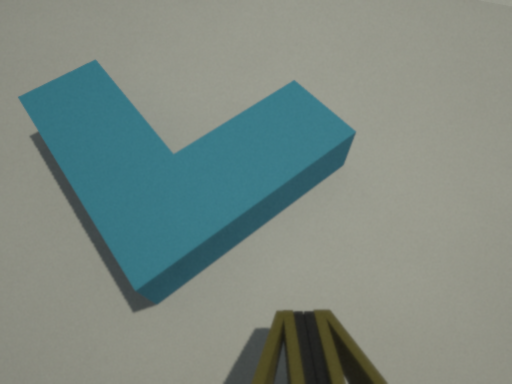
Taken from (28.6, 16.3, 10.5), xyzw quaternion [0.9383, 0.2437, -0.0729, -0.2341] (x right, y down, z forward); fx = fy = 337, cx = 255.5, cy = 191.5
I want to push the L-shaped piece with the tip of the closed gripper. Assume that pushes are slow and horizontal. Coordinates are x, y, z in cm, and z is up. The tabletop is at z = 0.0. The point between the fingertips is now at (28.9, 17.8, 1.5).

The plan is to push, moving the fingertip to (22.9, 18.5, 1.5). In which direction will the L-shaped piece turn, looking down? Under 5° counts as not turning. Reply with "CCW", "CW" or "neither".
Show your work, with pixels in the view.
The push goes from (302, 320) to (133, 198).
In the view, it goes mostly left.
The center of mass is at (176, 165). Projected to the push's height, it's at (172, 157).
The push's line passes below the center of mass.
Pushing left, below the center of mass, turns it clockwise.
Answer: CW

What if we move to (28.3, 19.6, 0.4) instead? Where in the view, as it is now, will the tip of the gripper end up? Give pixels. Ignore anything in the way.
(307, 261)

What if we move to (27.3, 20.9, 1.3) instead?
(298, 202)

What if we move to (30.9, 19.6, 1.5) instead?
(402, 299)

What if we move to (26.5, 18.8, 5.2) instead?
(225, 177)
